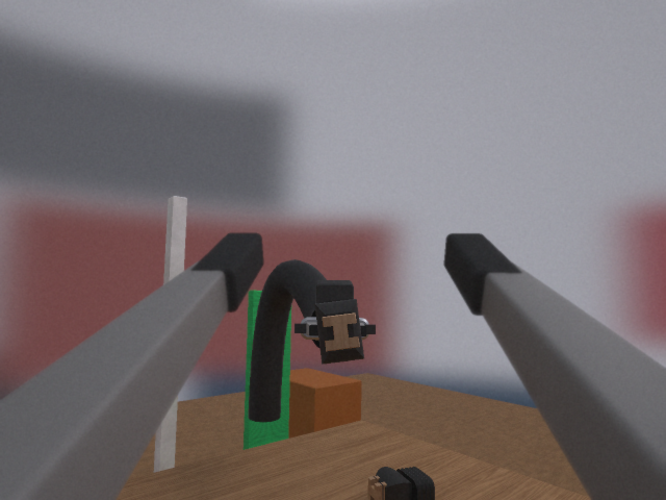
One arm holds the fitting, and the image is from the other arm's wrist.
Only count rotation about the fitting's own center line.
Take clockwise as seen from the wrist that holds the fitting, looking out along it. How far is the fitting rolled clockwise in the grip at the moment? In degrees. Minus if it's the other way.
8
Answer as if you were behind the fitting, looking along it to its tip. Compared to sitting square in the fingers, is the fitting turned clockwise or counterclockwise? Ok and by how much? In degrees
8 degrees clockwise
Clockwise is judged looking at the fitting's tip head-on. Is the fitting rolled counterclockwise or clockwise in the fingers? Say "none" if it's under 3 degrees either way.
counterclockwise
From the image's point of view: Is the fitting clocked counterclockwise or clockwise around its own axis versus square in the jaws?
counterclockwise
